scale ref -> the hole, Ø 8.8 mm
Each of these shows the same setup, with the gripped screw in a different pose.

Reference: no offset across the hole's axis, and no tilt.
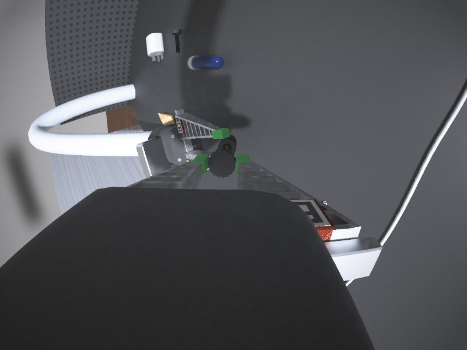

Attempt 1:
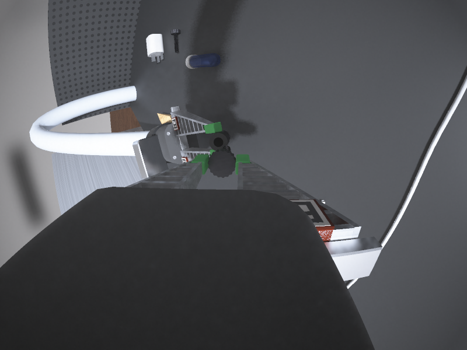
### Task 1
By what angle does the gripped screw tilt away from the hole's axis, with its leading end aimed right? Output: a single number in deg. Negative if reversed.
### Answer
-1
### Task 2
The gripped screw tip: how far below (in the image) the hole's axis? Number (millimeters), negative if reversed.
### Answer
6
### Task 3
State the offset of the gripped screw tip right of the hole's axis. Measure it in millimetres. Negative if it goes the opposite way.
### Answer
7
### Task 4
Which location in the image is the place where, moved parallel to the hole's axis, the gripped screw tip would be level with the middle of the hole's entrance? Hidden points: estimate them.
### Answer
[226, 149]
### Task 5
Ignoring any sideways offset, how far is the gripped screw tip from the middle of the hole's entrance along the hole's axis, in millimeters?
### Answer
Unclear from nearly end-on: about 0 to 16 mm. A look from the side would help.

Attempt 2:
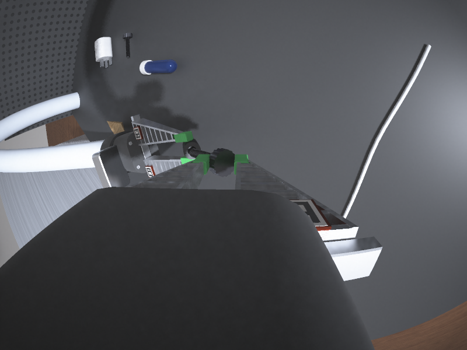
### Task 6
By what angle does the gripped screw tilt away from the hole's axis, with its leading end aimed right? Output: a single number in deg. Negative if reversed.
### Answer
-23
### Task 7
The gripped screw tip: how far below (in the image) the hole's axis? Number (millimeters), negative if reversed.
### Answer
-2
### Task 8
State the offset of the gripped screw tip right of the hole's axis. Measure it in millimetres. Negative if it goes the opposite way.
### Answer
0
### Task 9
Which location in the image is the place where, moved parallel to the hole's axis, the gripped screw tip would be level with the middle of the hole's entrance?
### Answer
[191, 149]
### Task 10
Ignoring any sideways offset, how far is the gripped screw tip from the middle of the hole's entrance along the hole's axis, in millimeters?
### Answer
Unclear from nearly end-on: about 12 to 33 mm. A look from the side would help.

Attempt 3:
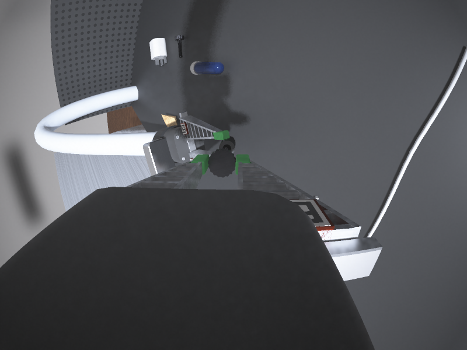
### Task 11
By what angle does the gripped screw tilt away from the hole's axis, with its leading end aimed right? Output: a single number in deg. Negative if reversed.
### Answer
-1
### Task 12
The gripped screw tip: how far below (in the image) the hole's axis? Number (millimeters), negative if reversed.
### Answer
-3
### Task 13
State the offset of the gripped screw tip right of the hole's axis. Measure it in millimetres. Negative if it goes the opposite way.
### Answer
1
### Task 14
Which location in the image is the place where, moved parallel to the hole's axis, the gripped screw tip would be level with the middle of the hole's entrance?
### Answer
[227, 145]
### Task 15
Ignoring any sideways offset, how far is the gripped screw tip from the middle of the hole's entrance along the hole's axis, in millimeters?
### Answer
Unclear from nearly end-on: about 26 to 48 mm. A look from the side would help.

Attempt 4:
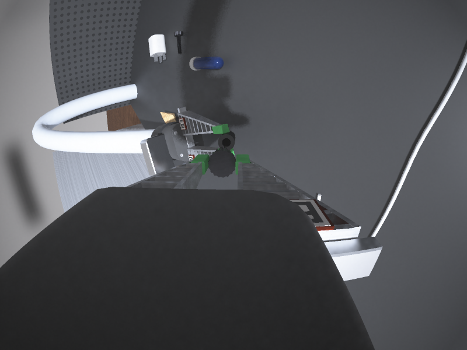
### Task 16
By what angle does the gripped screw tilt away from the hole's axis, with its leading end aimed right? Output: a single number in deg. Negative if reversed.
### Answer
-4
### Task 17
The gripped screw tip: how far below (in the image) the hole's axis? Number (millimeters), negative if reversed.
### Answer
3
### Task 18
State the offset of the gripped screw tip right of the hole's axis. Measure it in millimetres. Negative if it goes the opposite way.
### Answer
-1
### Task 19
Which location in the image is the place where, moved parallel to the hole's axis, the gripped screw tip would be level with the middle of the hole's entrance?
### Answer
[225, 145]
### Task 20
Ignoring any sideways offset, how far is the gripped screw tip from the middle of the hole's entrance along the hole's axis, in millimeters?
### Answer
Unclear from nearly end-on: about 18 to 40 mm. A look from the side would help.

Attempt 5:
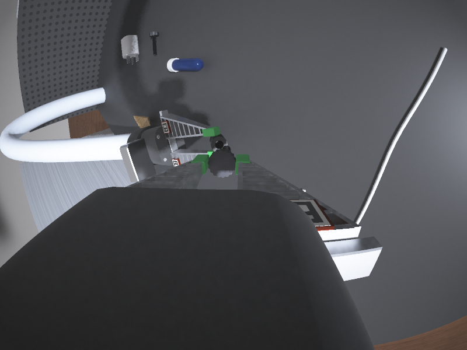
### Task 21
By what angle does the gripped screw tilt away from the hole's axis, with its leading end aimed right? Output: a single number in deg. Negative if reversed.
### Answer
11
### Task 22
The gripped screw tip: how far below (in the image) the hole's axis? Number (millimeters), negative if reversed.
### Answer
0
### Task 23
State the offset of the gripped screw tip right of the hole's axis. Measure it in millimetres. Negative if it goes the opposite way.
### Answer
4
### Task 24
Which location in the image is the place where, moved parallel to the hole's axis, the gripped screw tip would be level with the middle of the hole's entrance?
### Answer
[223, 144]
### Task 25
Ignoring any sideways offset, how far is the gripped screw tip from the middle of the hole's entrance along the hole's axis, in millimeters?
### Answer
Unclear from nearly end-on: about 20 to 41 mm. A look from the side would help.

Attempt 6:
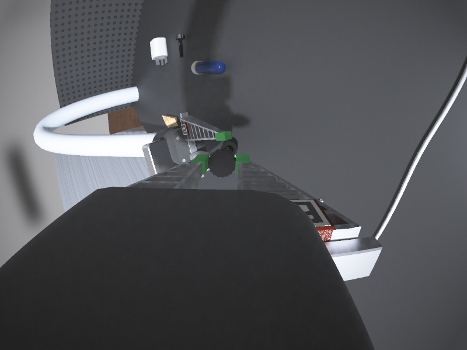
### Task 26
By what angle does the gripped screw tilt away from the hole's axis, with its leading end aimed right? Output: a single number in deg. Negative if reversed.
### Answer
1
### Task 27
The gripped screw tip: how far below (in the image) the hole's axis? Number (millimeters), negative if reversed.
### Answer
-3
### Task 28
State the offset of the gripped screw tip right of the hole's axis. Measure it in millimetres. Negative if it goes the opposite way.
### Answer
0
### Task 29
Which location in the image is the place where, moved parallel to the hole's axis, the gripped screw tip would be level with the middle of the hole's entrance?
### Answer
[229, 146]
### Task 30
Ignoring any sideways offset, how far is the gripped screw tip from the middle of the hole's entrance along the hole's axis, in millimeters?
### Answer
Unclear from nearly end-on: about 17 to 38 mm. A look from the side would help.

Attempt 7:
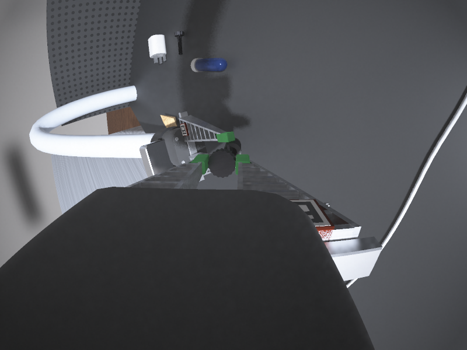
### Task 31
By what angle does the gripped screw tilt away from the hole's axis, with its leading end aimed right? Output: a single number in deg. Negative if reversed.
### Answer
2
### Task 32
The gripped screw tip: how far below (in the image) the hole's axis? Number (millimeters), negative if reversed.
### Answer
-4
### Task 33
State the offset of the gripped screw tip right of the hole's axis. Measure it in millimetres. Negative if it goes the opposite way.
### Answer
-3
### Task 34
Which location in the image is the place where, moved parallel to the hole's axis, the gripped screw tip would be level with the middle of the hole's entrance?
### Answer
[228, 148]
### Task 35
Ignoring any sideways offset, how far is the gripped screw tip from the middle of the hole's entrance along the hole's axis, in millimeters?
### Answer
Unclear from nearly end-on: about 2 to 22 mm. A look from the side would help.
